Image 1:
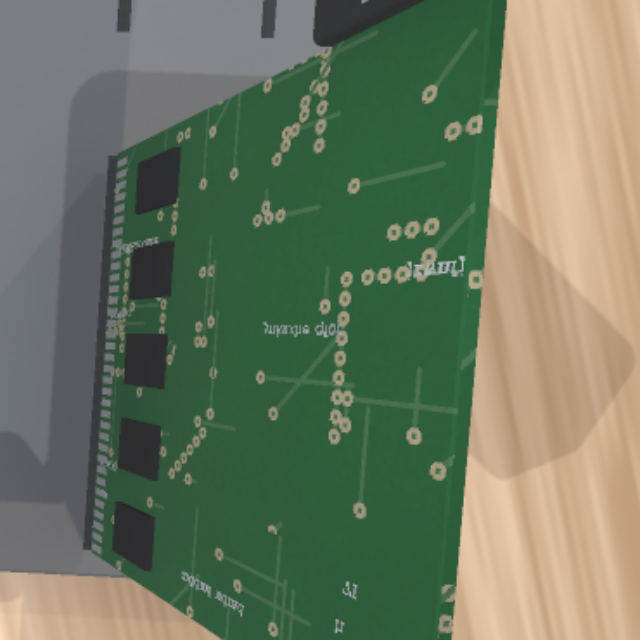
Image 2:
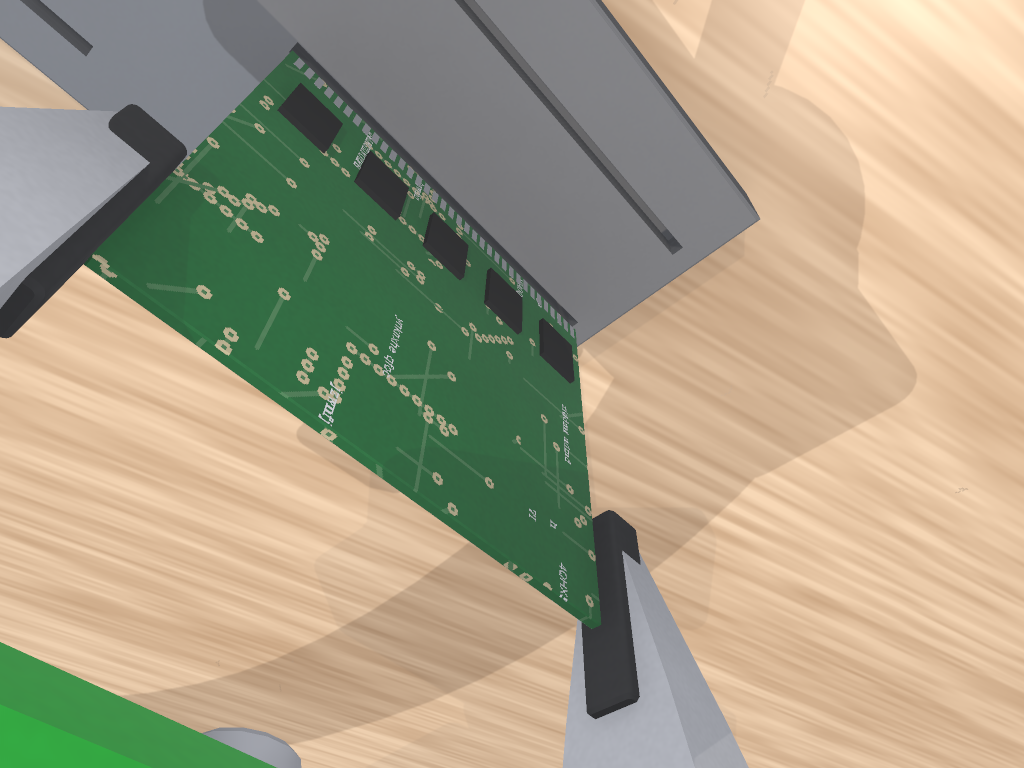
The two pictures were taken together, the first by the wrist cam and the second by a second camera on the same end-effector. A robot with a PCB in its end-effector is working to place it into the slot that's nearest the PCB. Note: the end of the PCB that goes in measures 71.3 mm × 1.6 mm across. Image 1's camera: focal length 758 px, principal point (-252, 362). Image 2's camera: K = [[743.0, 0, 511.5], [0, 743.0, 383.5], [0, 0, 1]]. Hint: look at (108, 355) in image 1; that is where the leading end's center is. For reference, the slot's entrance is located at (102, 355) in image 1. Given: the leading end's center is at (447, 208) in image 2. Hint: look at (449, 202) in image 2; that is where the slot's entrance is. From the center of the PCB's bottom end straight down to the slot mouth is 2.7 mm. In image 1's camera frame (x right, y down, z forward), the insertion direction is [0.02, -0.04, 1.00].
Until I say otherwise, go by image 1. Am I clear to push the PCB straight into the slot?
Yes. It's lined up and straight, so guide it straight in.
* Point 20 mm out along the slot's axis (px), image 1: (159, 358)
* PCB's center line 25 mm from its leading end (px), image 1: (186, 360)
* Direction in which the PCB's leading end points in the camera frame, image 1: [0.02, -0.04, 1.00]
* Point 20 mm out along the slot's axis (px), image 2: (438, 253)
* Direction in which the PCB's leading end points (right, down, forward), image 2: [0.02, -0.61, 0.79]
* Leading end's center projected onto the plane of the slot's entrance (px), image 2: (449, 202)
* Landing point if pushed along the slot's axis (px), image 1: (101, 354)

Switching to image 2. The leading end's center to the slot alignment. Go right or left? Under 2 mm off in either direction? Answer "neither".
neither
